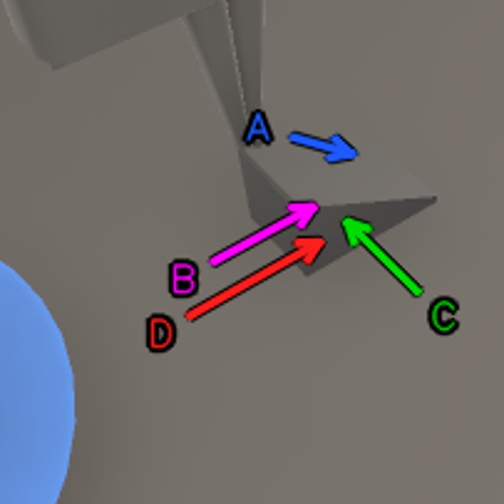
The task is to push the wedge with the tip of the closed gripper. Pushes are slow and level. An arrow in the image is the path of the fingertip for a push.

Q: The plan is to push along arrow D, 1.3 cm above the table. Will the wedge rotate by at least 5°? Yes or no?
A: Yes
